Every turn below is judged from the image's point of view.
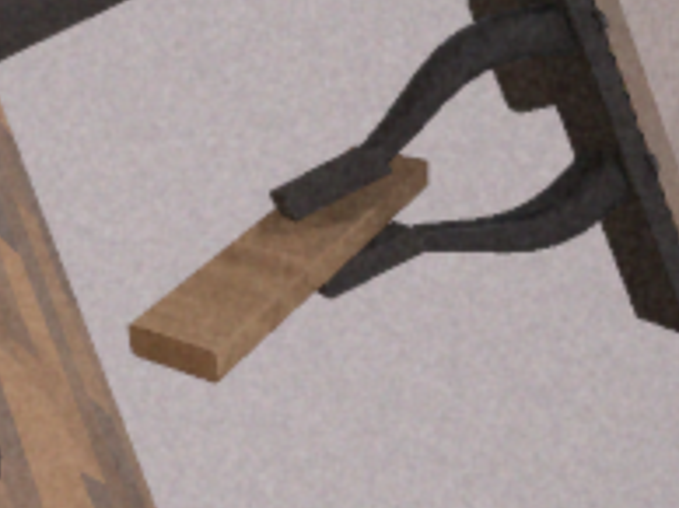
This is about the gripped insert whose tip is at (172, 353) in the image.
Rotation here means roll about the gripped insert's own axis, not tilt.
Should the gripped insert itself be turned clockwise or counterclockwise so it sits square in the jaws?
Counterclockwise
